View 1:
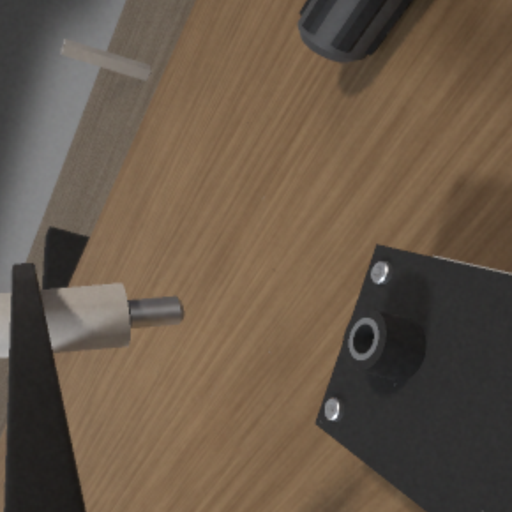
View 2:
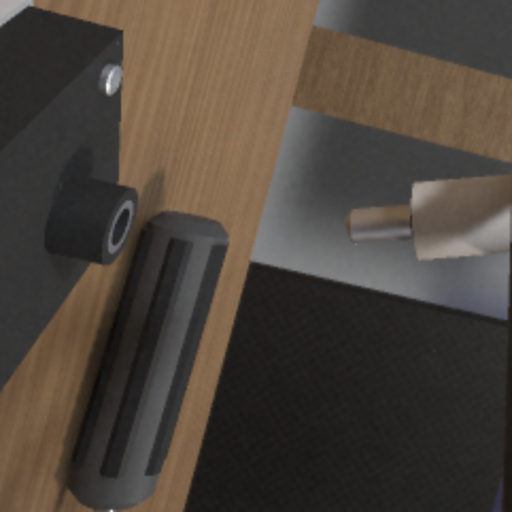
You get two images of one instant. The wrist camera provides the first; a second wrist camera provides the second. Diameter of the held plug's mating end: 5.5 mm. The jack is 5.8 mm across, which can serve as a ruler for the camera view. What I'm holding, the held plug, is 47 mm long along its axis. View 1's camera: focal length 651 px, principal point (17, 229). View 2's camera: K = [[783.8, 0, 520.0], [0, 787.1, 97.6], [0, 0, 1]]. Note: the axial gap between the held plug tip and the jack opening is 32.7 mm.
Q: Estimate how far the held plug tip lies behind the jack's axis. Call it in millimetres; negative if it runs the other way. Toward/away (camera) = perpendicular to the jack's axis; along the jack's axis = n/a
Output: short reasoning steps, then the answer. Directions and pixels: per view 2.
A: View 2: tip at (349, 226), jack at (120, 226)
View 1: tip at (181, 309), jack at (363, 339)
Let g be the gap along the axis, d the offset away from view 2's camera, and s the offset downward in view 2
s ≈ -7.9 mm
In view 2 it looks 31.7 mm out along the axis: 0.96 g + 0.28 d + 0.01 s = 31.7
In view 1 it looks 3.9 mm across the axis (down is positive): -0.78 d - 0.63 s = 3.9
Solving: g = 32.7 mm, d = 1.4 mm
Answer: +1.4

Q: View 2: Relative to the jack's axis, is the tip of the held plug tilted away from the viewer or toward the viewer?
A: Away

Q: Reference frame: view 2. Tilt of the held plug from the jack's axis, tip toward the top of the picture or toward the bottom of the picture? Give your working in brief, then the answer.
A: Tip at (349, 226)
20 mm back along its center line: (473, 216)
If it were straight, that would be at (470, 256)
The difference has a component of 38.3 px toward the top of the picture
At about 6.31 px/mm, that's 38.3 / 6.31 = 6.1 mm
Its rear end leans asin(6.1 / 20) = 18° that way, so its tip points toward the bottom of the picture
Answer: Down

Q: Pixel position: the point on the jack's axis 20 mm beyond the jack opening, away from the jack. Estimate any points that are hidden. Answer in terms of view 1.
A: (265, 311)

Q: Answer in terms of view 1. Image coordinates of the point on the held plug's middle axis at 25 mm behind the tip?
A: (51, 320)

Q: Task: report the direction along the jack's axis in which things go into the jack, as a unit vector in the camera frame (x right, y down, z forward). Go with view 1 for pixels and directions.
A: [0.96, 0.27, 0.11]

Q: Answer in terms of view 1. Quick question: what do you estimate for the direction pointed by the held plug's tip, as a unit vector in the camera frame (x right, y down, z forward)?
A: [1.00, -0.09, 0.00]

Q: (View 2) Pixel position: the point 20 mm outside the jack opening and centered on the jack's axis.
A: (253, 257)

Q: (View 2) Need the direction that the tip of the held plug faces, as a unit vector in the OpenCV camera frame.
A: [-1.00, 0.09, 0.00]

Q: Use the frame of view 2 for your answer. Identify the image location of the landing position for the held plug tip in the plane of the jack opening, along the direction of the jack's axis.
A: (140, 176)

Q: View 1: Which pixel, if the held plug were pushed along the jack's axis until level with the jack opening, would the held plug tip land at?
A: (335, 351)
